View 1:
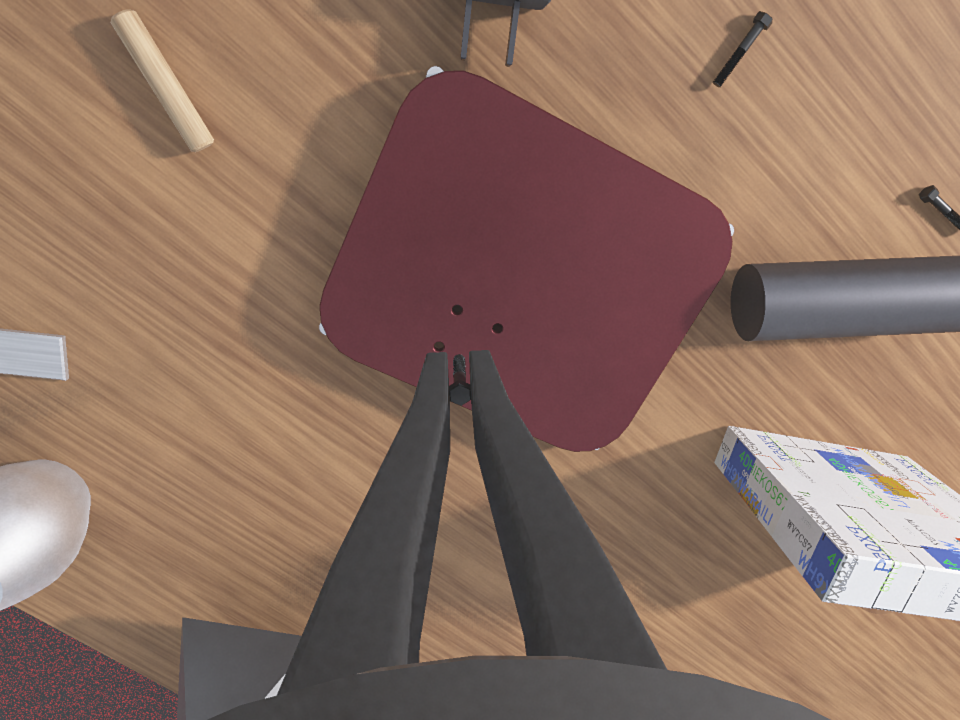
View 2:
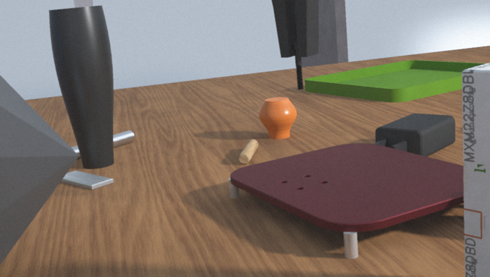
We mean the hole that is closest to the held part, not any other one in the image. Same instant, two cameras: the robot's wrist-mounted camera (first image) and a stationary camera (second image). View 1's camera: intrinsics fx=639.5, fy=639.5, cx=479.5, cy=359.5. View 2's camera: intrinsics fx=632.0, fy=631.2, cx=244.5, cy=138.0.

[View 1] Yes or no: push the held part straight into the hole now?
Yes. It's lined up and straight, so guide it straight in.
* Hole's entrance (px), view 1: [457, 310]
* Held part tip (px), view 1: [459, 359]
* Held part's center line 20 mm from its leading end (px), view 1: [460, 392]
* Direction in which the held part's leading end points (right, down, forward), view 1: [-0.04, -0.36, 0.93]
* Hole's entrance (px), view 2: [307, 176]
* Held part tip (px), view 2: [300, 89]
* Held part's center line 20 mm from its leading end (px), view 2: [297, 46]
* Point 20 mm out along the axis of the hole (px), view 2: [304, 135]
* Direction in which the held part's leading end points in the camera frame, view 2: [0.10, 0.97, 0.22]
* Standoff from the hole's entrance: 42.6 mm
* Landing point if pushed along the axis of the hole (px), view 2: [306, 176]
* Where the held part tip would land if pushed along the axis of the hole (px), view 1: [456, 310]
